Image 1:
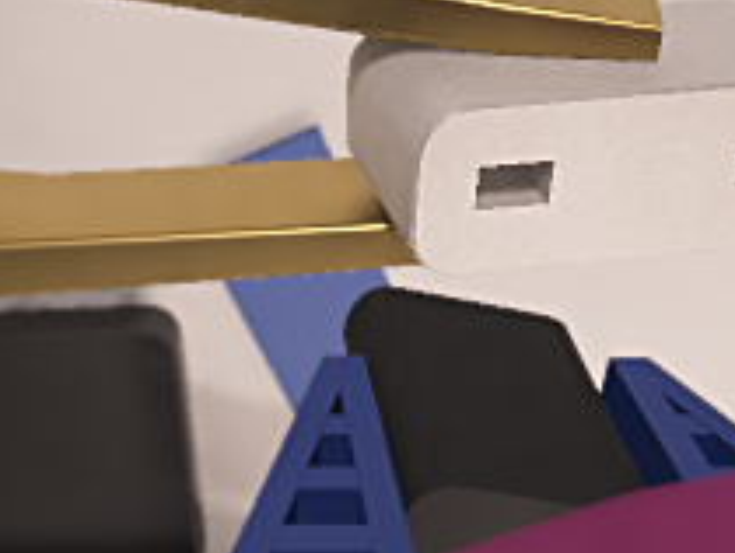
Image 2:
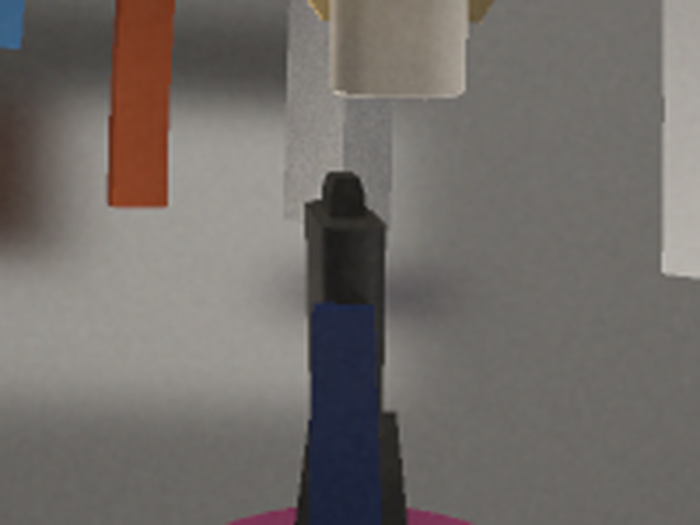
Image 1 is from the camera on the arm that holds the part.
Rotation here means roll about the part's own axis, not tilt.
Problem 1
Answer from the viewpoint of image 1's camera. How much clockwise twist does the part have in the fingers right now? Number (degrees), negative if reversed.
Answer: 11
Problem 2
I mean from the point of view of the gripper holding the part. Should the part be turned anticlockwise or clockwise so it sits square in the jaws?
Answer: Anticlockwise
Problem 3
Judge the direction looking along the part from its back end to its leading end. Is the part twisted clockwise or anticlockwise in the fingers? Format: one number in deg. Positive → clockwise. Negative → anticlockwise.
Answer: 11
